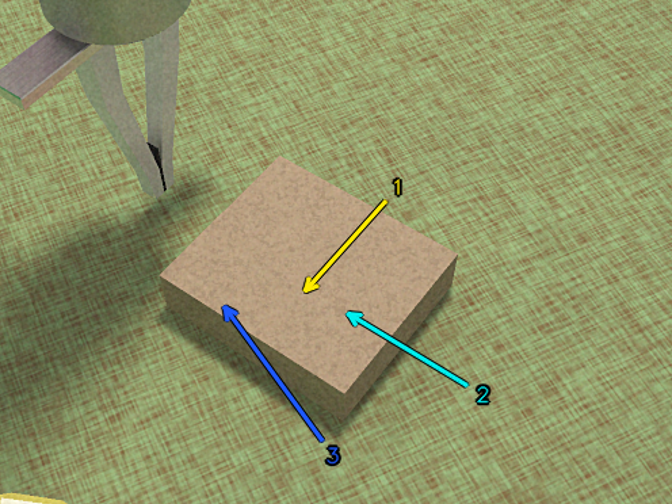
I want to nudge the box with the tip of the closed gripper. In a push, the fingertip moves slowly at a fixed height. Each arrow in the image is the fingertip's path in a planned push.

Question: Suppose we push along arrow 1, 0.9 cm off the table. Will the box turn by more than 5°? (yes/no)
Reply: no
